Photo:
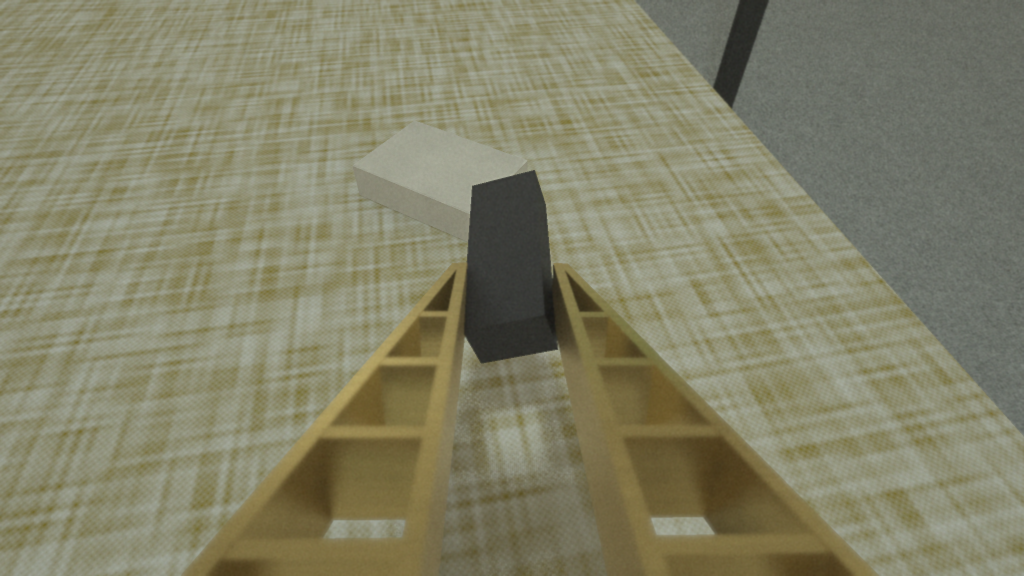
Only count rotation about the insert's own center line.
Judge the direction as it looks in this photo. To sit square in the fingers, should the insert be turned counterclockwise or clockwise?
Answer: clockwise
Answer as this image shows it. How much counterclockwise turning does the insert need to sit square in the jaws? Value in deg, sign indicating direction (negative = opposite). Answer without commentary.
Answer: -18
